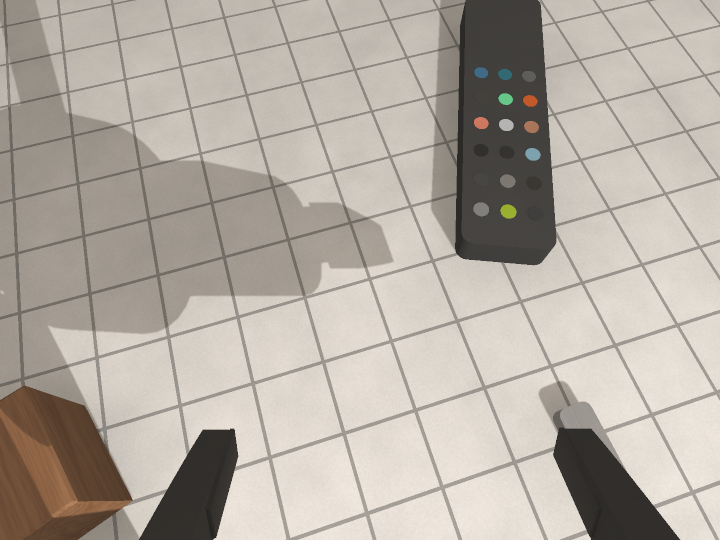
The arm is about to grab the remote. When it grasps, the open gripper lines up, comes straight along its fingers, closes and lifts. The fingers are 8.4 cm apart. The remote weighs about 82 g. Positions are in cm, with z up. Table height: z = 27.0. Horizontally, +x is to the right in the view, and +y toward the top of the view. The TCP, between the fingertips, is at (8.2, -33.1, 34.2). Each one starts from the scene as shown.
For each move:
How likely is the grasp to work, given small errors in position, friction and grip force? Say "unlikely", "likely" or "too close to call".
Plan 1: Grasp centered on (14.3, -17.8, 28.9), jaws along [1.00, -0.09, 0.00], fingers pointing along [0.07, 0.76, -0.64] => unlikely
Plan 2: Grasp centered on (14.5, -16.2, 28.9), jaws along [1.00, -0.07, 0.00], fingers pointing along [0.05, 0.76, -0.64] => too close to call
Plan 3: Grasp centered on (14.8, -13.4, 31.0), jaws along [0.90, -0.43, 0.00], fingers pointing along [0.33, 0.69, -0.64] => unlikely
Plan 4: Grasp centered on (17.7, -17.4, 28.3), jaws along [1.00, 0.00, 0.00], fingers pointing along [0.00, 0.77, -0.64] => unlikely
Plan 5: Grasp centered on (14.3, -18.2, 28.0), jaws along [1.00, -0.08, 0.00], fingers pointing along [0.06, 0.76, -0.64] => likely
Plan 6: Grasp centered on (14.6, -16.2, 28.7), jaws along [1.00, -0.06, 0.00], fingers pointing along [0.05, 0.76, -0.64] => likely
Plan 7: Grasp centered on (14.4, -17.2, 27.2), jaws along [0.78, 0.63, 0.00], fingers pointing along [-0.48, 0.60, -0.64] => unlikely
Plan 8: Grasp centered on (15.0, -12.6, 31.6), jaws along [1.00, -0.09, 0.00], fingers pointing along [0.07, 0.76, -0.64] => unlikely
